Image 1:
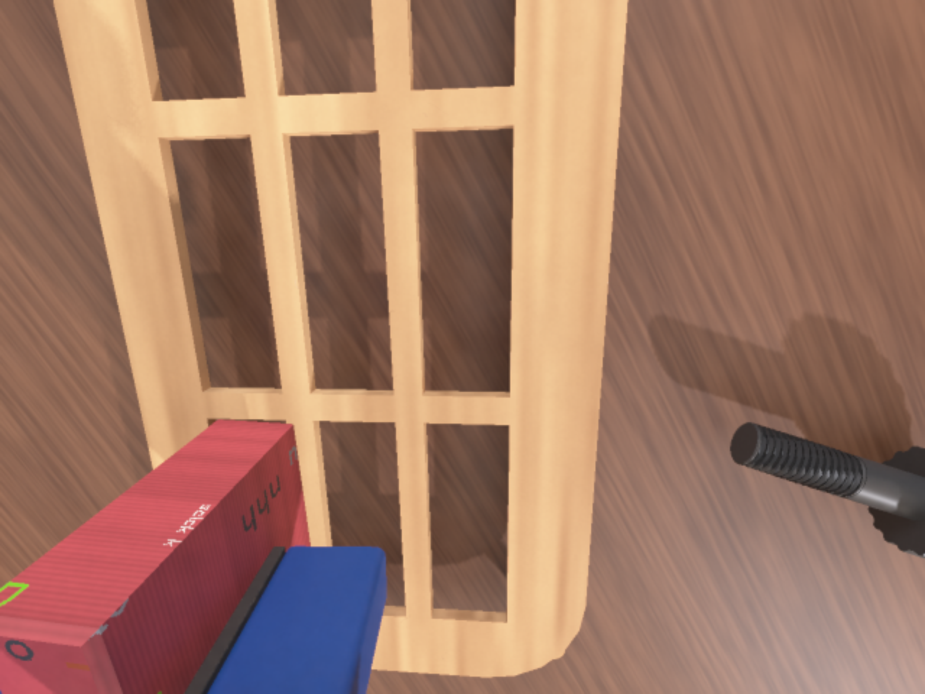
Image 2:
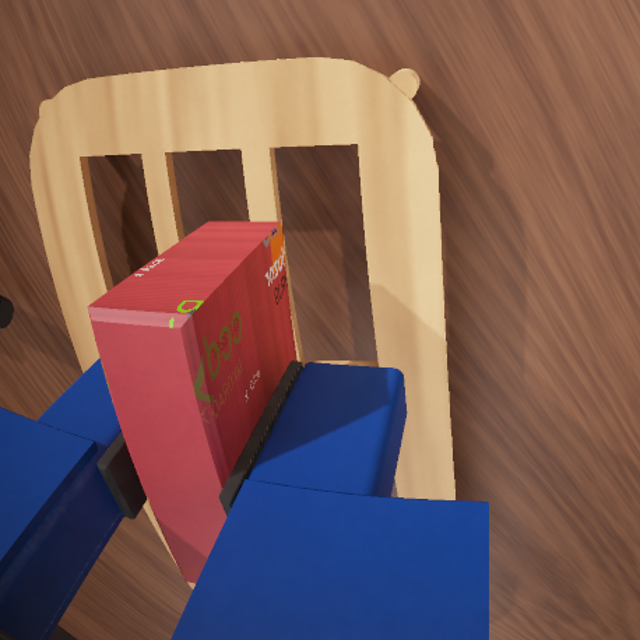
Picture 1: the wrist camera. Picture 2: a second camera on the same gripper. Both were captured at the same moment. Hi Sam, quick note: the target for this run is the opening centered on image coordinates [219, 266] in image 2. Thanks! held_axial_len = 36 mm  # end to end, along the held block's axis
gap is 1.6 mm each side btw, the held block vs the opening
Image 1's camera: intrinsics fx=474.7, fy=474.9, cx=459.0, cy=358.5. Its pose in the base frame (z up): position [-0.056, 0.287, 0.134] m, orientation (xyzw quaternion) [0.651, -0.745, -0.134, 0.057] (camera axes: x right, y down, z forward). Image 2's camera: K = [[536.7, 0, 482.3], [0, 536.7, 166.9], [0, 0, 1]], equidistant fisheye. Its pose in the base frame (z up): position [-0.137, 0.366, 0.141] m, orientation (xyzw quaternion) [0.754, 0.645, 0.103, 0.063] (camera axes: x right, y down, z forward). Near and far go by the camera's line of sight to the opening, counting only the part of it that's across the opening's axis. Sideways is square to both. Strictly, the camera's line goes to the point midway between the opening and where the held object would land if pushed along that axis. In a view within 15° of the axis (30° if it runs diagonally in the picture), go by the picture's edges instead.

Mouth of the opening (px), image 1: (362, 524)
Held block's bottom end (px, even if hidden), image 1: (277, 524)
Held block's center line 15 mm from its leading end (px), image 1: (223, 598)
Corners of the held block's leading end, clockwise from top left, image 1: (229, 422), (291, 426), (318, 611), (265, 605)
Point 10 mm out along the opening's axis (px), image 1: (345, 560)
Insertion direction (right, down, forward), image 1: [0.09, -0.27, 0.96]
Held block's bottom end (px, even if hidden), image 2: (260, 337)
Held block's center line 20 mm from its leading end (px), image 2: (222, 403)
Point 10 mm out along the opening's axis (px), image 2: (197, 290)
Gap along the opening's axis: 11.4 mm
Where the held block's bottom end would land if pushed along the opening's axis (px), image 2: (279, 304)
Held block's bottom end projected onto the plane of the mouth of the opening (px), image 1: (304, 487)
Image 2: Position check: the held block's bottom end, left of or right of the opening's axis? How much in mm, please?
12.8 mm right
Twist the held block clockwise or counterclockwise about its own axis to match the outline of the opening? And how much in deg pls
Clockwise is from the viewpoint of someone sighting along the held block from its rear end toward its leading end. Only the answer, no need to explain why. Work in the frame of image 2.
1.2° counterclockwise
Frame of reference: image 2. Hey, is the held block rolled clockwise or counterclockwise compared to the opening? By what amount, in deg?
1.2° clockwise
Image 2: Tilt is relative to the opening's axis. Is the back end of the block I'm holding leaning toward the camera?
Yes.
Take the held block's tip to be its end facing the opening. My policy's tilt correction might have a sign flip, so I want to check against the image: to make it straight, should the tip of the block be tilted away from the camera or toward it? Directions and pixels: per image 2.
The tip should be tilted toward the camera.
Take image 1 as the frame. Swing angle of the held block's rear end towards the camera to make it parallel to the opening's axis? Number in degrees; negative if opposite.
+5.3
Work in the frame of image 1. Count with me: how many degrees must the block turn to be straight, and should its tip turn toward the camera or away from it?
5.3 degrees, away from the camera.
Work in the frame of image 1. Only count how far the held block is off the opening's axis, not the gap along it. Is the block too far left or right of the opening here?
left
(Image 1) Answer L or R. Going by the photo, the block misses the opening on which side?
L
